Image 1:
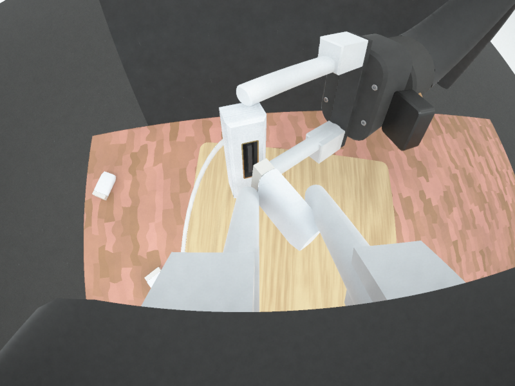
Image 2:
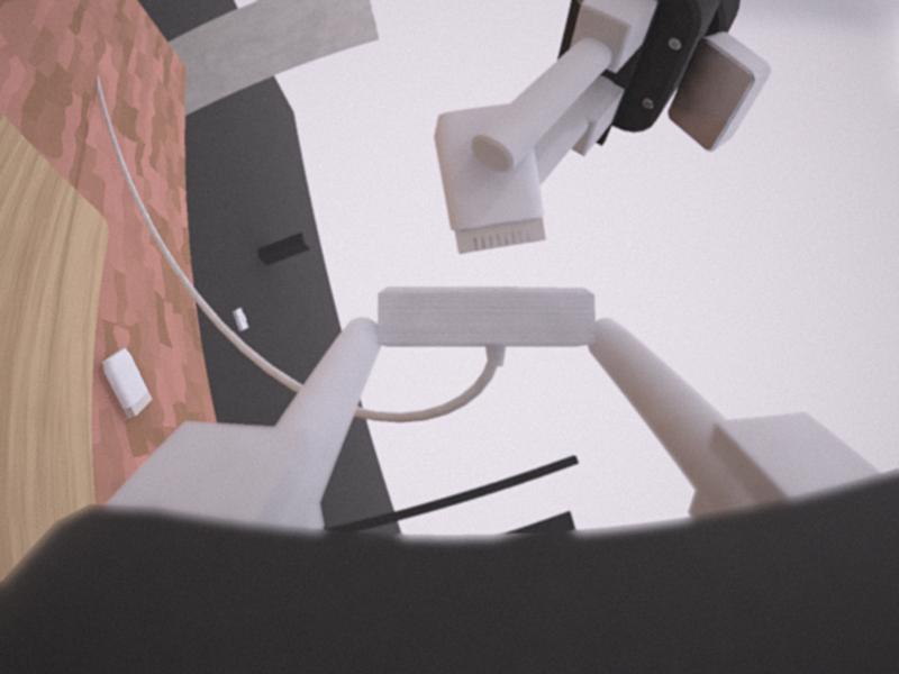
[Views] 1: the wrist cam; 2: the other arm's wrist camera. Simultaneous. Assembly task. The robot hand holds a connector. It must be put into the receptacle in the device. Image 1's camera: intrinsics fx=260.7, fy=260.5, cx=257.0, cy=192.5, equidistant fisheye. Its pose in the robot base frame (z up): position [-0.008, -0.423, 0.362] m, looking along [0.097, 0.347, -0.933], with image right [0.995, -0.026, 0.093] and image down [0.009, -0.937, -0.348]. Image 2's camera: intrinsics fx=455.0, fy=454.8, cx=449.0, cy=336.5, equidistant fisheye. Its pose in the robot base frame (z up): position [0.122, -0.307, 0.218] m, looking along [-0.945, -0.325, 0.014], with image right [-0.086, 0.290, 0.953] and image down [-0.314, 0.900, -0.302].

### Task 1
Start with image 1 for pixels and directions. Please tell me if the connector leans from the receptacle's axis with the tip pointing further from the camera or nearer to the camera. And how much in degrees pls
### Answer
nearer, 15°
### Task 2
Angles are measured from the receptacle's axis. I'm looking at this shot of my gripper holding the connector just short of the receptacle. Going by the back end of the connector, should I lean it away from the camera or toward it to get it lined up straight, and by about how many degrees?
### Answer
Toward the camera, 15°
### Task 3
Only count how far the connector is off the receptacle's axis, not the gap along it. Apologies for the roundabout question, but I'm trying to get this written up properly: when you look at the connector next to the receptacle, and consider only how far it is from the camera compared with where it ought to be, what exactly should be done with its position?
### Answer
Move it farther from the camera
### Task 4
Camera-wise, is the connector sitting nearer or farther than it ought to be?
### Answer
nearer
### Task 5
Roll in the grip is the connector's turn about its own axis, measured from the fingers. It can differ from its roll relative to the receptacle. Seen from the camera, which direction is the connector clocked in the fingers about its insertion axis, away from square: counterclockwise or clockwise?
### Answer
clockwise
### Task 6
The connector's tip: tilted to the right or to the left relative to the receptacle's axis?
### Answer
left
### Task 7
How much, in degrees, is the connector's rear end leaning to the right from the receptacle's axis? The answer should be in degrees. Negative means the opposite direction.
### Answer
+16
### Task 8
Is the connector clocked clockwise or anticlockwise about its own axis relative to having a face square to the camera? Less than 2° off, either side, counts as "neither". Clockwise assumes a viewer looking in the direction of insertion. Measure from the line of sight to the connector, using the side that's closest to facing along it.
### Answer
clockwise
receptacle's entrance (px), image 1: [250, 160]
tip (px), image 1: [257, 176]
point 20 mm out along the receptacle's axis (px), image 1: [262, 188]
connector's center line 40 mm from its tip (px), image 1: [309, 238]
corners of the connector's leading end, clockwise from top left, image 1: [253, 165], [266, 157], [261, 185], [250, 192]
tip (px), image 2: [501, 246]
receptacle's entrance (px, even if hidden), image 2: [495, 290]
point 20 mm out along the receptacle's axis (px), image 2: [493, 225]
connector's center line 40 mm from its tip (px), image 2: [478, 114]
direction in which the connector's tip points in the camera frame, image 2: [0.17, 0.95, 0.27]
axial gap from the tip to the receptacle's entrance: 14 mm
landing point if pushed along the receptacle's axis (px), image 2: [502, 291]
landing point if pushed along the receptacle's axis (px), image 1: [249, 158]
